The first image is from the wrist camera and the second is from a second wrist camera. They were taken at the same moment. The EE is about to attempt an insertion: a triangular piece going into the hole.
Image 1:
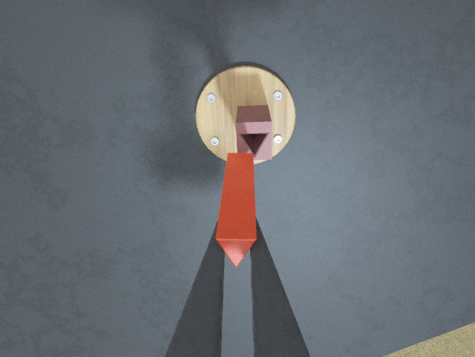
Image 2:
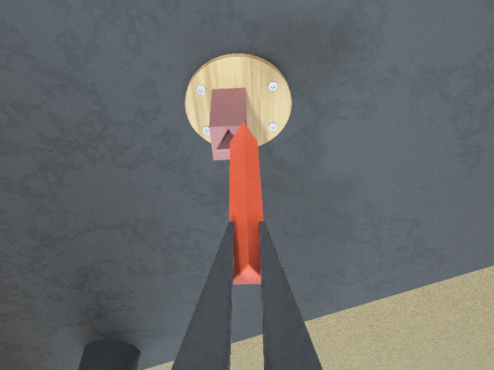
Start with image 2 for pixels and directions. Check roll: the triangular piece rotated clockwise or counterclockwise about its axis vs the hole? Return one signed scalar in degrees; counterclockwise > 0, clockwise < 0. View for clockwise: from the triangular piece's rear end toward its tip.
-3
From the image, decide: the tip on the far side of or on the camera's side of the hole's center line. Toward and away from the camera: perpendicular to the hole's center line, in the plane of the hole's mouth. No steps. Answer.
Camera's side
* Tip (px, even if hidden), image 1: (240, 159)
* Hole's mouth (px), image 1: (254, 141)
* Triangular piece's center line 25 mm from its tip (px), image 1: (239, 176)
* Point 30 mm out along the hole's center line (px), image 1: (255, 160)
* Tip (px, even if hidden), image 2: (243, 134)
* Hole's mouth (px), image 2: (229, 143)
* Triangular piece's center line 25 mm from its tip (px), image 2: (244, 164)
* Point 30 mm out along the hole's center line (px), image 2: (229, 178)
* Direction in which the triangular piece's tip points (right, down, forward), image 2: [-0.03, -0.69, 0.73]
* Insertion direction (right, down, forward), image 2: [-0.03, -0.69, 0.73]
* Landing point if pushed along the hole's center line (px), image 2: (243, 129)
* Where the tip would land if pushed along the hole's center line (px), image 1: (240, 156)
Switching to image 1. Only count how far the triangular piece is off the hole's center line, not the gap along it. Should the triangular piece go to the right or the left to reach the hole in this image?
The right
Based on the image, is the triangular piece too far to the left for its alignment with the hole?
Yes
